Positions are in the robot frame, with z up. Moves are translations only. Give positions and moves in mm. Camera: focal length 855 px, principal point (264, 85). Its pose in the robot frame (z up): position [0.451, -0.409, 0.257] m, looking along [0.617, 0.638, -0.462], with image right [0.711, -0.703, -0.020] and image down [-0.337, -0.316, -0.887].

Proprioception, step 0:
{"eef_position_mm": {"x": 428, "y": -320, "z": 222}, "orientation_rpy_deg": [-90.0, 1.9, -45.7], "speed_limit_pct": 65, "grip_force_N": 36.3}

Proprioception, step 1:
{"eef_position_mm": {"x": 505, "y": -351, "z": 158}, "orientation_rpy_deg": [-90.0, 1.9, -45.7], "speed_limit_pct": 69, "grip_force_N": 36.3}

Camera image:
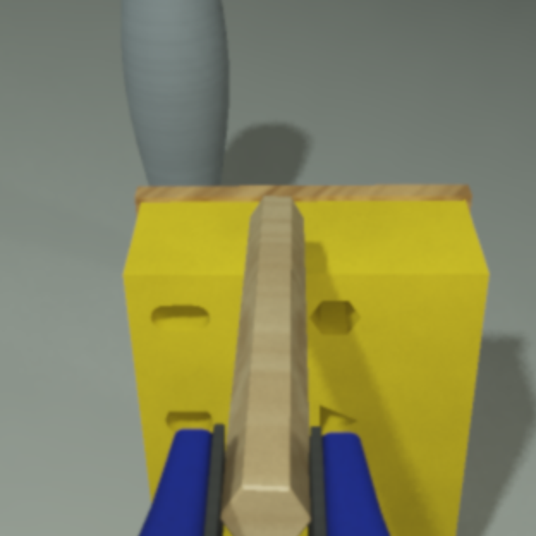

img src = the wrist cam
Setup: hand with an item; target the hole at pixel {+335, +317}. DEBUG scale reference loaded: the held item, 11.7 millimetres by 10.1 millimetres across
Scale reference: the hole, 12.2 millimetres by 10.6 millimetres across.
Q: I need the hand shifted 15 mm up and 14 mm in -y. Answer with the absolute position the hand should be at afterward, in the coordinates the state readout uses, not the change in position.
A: {"x": 505, "y": -365, "z": 173}

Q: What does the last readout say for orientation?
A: [-90.0, 1.9, -45.7]
